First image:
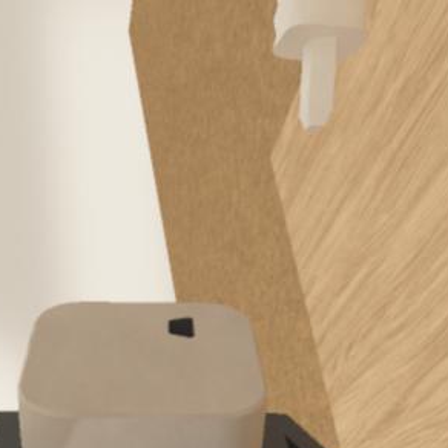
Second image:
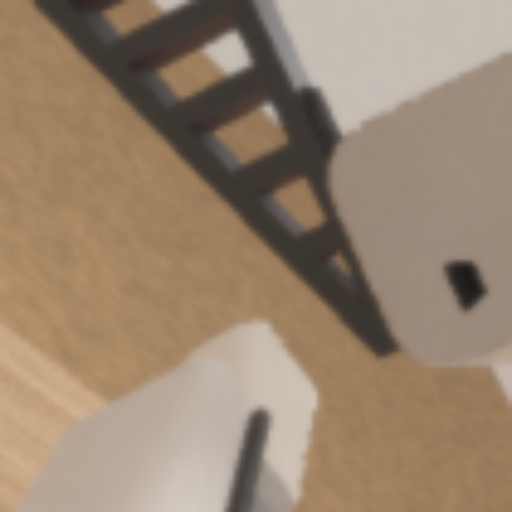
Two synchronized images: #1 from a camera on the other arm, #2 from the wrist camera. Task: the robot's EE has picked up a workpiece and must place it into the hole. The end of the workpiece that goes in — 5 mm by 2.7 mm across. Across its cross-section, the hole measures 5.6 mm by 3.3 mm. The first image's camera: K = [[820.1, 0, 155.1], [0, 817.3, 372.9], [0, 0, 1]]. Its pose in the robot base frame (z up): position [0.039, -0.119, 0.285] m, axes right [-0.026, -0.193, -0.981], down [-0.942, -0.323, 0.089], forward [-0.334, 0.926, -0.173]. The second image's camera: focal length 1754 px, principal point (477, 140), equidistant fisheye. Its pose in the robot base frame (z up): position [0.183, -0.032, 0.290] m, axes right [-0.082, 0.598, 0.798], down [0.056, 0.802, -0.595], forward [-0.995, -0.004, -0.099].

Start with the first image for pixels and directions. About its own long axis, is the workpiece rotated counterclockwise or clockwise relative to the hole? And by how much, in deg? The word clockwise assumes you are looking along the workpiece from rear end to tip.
counterclockwise, 6°
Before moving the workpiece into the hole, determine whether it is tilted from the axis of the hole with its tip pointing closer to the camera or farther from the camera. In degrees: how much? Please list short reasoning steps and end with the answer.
If it were straight, the workpiece would be seen about 76° from end-on
It's seen about 106° from end-on
Its rear end leans 106 - 76 = 30° farther from the camera, so its tip points closer to the camera
Answer: closer, 30°
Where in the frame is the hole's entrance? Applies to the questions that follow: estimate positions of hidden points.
(180, 327)
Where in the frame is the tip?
(314, 128)
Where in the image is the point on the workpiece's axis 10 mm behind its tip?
(319, 37)
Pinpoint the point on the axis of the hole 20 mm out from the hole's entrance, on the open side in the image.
(186, 172)
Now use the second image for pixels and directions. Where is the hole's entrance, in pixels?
(466, 283)
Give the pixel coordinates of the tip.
(263, 332)
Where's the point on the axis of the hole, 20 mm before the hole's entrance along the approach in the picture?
(418, 275)
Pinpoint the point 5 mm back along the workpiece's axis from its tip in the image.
(256, 359)
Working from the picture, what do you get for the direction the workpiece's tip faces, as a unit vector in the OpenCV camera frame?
[0.01, -0.37, 0.93]
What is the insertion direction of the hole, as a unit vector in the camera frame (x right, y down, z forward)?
[0.21, 0.11, 0.97]
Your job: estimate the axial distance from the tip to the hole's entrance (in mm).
25.3 mm
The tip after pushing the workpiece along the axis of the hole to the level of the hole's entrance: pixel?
(344, 334)
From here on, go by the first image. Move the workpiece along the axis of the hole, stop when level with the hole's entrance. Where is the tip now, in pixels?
(290, 330)
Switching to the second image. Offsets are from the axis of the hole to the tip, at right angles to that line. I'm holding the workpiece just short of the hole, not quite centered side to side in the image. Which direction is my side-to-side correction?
Rightward.
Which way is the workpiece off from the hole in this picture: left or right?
left
